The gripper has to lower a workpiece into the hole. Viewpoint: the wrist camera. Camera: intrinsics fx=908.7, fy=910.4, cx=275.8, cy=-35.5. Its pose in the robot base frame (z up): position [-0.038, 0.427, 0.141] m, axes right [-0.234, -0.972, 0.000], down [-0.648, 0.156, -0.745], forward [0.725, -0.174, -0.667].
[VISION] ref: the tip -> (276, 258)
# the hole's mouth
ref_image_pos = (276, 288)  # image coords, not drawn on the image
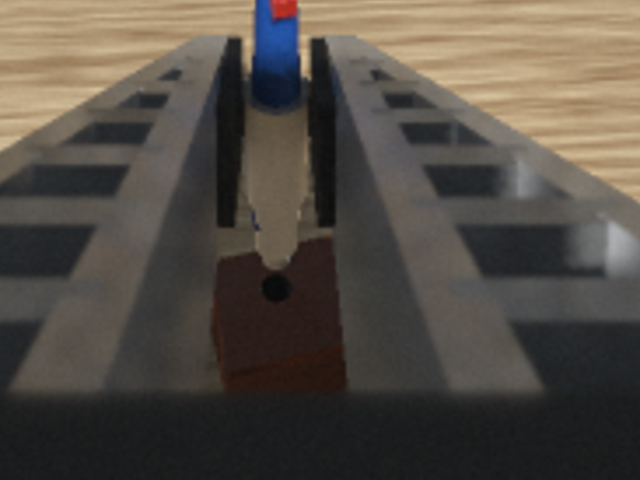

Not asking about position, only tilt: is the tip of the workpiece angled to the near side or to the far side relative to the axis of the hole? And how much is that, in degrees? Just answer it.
0°

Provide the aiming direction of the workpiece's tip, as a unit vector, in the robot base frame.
[0.00, 0.00, -1.00]

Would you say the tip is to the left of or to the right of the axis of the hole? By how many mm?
0.0 mm

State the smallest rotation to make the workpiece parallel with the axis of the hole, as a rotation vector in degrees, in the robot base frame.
[0, 0, 0]

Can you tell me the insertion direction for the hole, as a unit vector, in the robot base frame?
[0.00, 0.00, -1.00]

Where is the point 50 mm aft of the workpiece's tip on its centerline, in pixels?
(276, 50)

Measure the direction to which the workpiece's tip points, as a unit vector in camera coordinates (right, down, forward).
[0.00, 0.75, 0.67]

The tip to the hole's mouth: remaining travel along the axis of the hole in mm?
9.7 mm

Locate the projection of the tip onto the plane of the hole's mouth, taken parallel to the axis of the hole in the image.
(276, 288)
